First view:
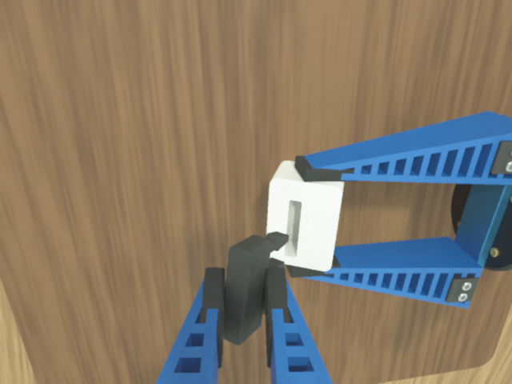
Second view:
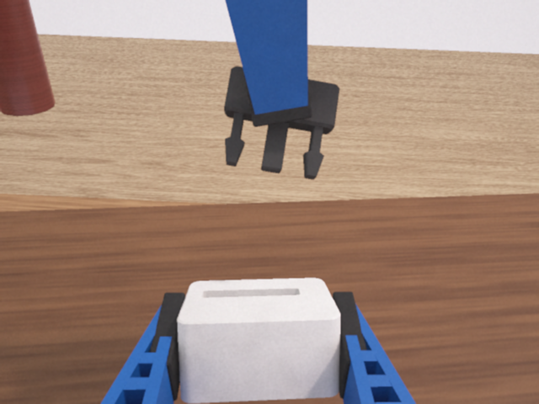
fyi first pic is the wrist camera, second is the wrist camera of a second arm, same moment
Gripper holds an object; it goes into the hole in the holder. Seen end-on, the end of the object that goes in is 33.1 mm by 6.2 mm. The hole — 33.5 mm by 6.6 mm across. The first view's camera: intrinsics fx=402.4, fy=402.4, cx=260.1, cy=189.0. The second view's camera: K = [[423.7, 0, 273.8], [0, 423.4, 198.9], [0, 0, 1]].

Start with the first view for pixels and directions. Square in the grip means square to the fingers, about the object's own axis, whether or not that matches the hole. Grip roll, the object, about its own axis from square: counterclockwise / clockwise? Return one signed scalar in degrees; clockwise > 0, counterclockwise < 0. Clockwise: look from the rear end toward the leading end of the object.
7

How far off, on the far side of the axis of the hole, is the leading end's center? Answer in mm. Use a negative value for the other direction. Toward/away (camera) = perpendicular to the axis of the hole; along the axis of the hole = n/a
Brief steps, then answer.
The first view: leading end at [277, 266], hole at [292, 229]
The second view: leading end at [270, 170], hole at [251, 292]
Let g be the gap along the axis, d the offset away from the first view's camera, and s the offset to the right in the first view
s ≈ -1.0 mm
In the first view it looks 16.3 mm out along the axis: 0.53 g + 0.85 d = 16.3
In the second view it looks 39.1 mm out along the axis: 0.93 g + 0.07 d - 0.36 s = 39.1
Solving: g = 42.2 mm, d = -7.1 mm
Answer: -7.1

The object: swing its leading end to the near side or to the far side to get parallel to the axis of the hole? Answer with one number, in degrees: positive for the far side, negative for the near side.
-7
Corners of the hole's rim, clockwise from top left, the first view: [289, 199], [302, 201], [296, 257], [284, 255]
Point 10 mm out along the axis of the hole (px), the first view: [289, 239]
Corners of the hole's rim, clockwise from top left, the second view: [203, 290], [298, 288], [300, 295], [201, 297]
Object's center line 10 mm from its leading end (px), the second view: [275, 141]
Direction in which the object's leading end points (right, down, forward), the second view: [-0.15, 0.98, -0.16]
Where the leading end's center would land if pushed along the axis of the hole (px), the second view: [271, 292]
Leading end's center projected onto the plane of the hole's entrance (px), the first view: [295, 218]

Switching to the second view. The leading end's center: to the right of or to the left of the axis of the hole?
Right

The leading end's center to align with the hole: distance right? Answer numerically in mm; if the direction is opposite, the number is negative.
-7.0
